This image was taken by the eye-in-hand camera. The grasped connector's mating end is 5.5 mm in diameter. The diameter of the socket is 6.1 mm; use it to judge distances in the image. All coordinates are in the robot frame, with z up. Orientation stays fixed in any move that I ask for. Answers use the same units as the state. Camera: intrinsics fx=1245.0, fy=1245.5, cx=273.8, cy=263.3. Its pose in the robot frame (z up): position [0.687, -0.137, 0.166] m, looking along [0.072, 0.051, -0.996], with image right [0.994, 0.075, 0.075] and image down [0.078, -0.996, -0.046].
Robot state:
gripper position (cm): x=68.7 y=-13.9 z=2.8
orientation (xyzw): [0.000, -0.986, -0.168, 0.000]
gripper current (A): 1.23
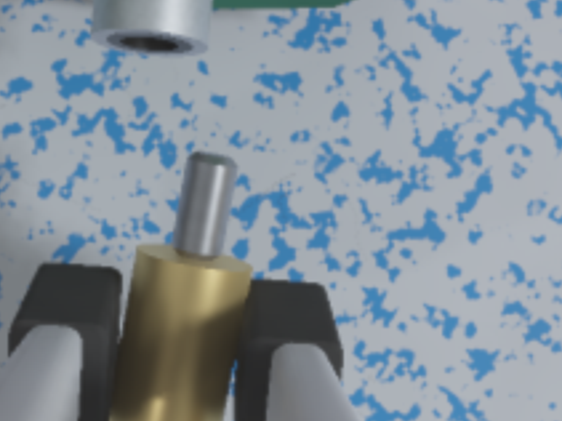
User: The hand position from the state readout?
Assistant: x=68.7 y=-13.9 z=2.8

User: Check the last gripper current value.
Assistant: 1.23 A

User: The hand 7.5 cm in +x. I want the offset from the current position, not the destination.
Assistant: x=7.5 y=0.0 z=0.0
